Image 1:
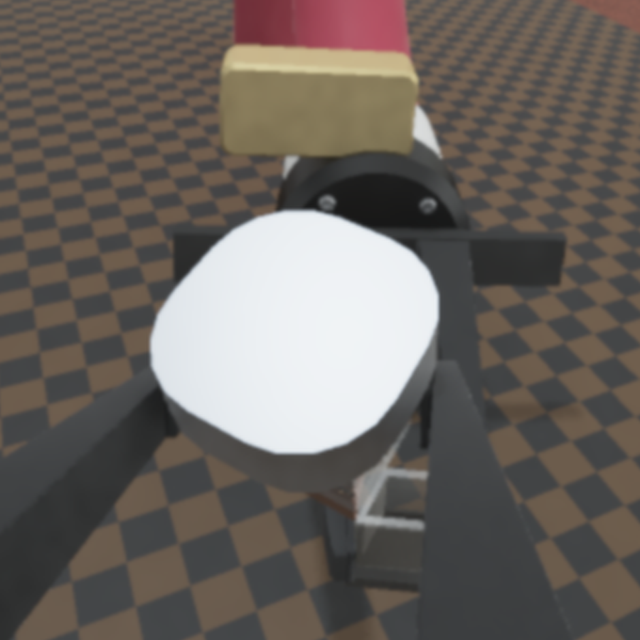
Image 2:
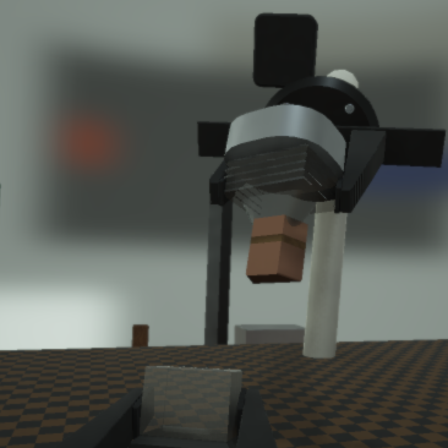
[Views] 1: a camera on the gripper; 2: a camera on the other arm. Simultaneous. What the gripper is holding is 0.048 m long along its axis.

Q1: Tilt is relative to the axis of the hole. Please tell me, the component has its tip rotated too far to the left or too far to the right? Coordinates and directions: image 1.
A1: Too far to the right.

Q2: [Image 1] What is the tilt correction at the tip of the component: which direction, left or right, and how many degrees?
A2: Left, 4°

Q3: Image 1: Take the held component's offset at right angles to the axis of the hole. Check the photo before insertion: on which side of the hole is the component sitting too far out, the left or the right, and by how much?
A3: The left, 17 mm

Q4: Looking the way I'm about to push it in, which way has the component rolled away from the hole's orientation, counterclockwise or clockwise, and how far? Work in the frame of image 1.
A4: Clockwise, 24°.

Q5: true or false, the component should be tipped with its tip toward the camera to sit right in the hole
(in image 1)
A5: true

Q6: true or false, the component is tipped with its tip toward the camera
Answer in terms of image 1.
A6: false

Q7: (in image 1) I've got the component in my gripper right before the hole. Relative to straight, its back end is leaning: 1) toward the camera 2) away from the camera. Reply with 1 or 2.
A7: 1

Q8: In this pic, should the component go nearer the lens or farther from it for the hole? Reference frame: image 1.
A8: Farther
